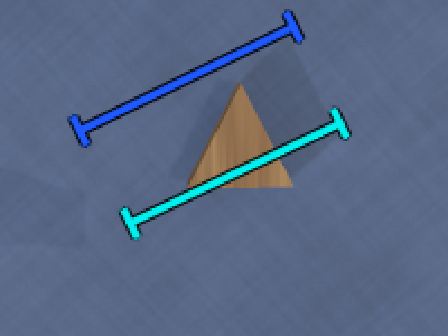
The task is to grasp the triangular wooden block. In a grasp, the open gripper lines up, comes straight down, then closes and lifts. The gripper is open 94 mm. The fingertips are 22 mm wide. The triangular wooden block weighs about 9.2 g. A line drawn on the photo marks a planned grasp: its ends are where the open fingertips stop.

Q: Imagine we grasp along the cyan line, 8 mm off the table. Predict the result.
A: It's held firmly, and lifts cleanly.
